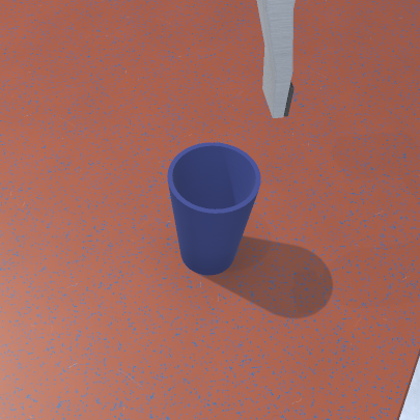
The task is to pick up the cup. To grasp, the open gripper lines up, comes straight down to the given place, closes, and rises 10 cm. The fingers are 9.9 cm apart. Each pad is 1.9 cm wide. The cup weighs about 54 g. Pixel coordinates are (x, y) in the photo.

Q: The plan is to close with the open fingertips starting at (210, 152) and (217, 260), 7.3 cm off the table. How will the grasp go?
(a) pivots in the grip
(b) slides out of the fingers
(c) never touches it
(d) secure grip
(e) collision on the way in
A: d
